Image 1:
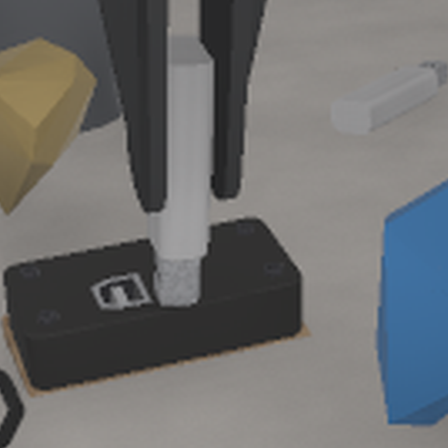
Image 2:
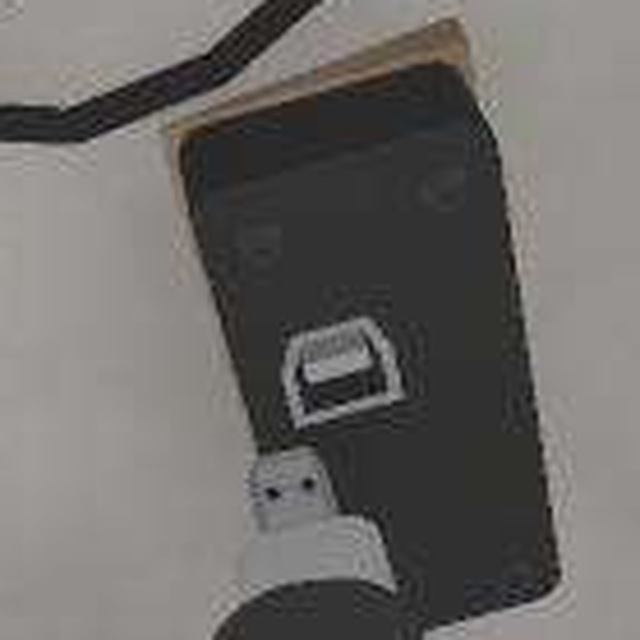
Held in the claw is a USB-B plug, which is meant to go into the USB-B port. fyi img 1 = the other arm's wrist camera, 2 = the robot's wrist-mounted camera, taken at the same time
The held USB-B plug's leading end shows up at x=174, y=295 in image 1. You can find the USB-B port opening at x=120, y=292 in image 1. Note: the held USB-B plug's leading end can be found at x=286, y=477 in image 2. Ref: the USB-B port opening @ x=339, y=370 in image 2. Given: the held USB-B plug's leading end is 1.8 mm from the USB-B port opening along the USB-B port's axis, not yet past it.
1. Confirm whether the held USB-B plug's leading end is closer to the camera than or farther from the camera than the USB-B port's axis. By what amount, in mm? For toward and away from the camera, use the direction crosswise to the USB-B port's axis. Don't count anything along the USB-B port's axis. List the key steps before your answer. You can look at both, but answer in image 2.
Image 2: leading end at x=286, y=477, USB-B port at x=339, y=370
Image 1: leading end at x=174, y=295, USB-B port at x=120, y=292
Let g be the gap along the axis, d the offset away from image 2's camera, and s the offset to the right in image 2
s ≈ -7.9 mm
In image 2 it looks 8.4 mm out along the axis: 0.57 g + 0.82 d + 0.03 s = 8.4
In image 1 it looks -1.5 mm out along the axis: 0.83 g + 0.14 d + 0.54 s = -1.5
Solving: g = 1.8 mm, d = 9.3 mm
=> Farther, 9.3 mm

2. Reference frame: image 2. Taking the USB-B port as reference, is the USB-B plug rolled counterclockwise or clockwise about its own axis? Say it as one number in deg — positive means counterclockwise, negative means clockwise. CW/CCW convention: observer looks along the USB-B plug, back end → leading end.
-3

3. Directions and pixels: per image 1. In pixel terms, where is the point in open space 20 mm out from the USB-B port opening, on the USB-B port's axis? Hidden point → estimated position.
x=113, y=207

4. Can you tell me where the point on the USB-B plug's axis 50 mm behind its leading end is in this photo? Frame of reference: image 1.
x=182, y=64

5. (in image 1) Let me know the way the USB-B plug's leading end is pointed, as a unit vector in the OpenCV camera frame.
[0.03, 0.90, 0.44]

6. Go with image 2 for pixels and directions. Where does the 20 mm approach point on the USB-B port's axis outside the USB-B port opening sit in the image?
x=379, y=495

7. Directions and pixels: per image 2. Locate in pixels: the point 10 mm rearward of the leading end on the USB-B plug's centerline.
x=304, y=545

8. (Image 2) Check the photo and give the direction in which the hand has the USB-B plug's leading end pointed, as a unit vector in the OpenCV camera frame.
[-0.18, -0.72, 0.67]

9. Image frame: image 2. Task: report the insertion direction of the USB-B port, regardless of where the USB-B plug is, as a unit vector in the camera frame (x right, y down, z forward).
[-0.17, -0.67, 0.72]

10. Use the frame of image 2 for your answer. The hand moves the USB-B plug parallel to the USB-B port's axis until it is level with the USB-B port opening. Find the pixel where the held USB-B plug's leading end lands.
x=283, y=466

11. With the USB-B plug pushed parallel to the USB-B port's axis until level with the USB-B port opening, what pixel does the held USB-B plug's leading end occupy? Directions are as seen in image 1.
x=175, y=303
